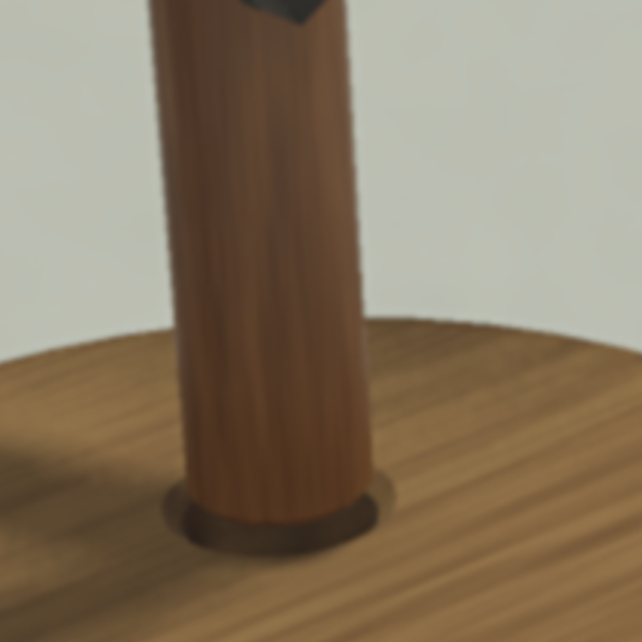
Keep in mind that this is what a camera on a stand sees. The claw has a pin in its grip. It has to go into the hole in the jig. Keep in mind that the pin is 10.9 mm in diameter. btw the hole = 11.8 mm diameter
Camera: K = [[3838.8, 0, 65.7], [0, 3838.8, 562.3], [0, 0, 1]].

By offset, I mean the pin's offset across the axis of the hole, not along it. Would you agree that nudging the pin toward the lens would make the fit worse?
Yes
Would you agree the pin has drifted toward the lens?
Yes
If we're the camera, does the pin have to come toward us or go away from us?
away from us
